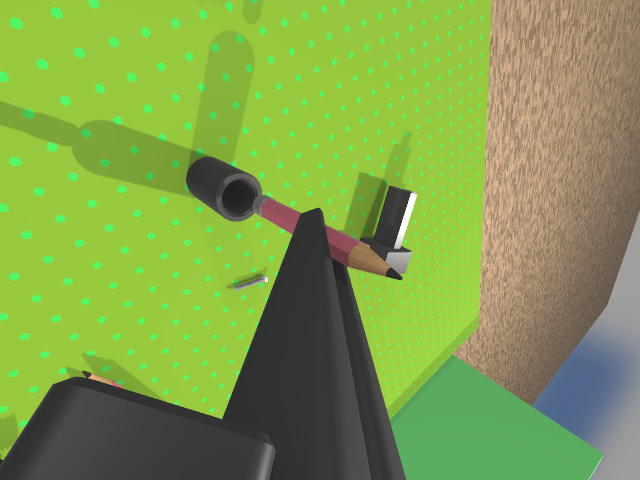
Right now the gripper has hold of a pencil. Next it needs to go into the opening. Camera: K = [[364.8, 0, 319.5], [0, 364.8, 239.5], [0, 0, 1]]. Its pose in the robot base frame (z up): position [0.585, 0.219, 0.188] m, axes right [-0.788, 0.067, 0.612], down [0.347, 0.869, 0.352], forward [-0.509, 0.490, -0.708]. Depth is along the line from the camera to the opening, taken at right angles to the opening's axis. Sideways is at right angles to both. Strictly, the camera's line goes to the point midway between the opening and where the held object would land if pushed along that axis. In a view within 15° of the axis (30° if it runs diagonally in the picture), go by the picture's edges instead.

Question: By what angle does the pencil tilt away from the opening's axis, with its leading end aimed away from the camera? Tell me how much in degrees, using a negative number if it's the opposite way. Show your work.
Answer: If it were straight, the pencil would be seen about 34° from end-on
It's seen about 29° from end-on
Its tail end leans 34 - 29 = 5° towards the camera, so its leading end points away from the camera
Final answer: 5
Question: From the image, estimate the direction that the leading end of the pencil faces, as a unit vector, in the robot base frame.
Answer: [-0.06, 0.08, -0.99]
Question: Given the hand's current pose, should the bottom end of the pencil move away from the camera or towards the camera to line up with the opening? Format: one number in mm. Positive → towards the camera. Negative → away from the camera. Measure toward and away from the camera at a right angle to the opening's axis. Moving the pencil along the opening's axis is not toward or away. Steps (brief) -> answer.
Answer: Leading end at (261, 204), opening at (240, 197)
Gap along the axis ≈ 11.9 mm
Pushed straight in, it lands at (248, 197)
Its miss has a component of 7.6 px away from the camera
Scale that way ≈ 1.86 px/mm
Offset = 7.6 / 1.86 = 4.1 mm
Final answer: 4.1
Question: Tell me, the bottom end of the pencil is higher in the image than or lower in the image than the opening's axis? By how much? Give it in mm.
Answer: higher, 2.2 mm
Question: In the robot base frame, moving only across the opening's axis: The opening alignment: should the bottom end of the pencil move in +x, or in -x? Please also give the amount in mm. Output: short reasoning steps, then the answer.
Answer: Move down in the image ≈ 2.2 mm, along [0.70, 0.72, 0.00]
Move away from the camera ≈ -4.1 mm, along [-0.72, 0.70, 0.00]
x: 2.2 × 0.7 + -4.1 × -0.72 = 4.5 mm
Final answer: +x, 4.5 mm
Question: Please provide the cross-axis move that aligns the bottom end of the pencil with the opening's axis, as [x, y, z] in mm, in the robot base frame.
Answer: [4.4, -1.3, 0.0]
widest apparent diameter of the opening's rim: 36 px
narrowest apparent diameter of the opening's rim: 32 px
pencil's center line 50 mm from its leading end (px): (323, 237)
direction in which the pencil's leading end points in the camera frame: [-0.55, -0.30, 0.77]
